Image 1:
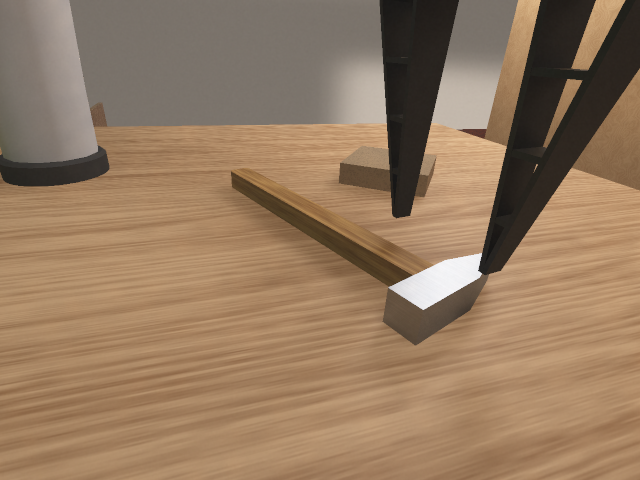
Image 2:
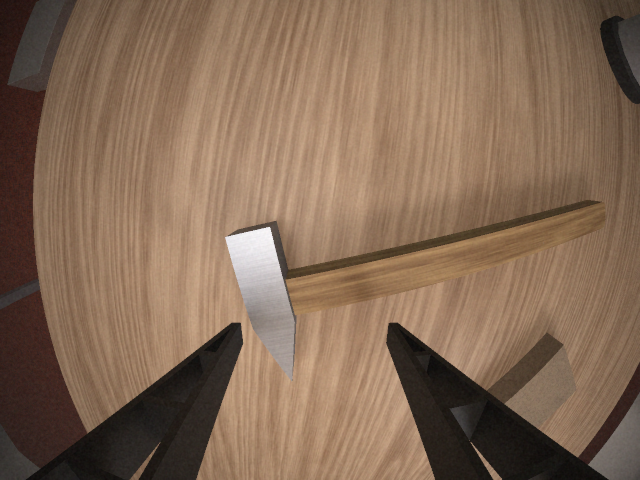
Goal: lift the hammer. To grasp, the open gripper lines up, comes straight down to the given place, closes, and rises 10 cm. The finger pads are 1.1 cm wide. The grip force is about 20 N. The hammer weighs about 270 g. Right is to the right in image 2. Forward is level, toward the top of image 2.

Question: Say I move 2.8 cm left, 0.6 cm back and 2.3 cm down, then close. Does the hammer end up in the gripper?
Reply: Yes

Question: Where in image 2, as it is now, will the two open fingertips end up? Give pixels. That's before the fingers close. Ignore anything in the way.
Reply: (204, 318) and (324, 323)

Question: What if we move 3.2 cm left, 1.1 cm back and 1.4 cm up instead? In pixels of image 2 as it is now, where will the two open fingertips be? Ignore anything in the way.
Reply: (174, 362) and (319, 372)

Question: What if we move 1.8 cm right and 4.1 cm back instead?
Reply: (285, 399) and (410, 394)
